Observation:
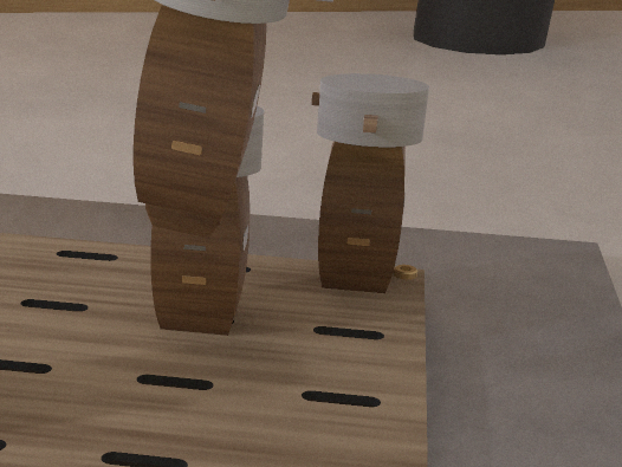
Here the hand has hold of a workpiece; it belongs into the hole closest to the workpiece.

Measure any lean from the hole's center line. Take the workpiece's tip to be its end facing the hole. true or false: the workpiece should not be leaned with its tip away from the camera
true

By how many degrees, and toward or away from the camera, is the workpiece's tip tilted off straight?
9 degrees, away from the camera.

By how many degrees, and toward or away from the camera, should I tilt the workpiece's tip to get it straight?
9 degrees, toward the camera.

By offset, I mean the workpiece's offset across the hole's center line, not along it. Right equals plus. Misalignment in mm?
0.8 mm

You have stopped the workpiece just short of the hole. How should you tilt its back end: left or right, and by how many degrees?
Left, 6°

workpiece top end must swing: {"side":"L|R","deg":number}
{"side":"L","deg":6}

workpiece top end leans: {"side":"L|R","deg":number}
{"side":"R","deg":6}
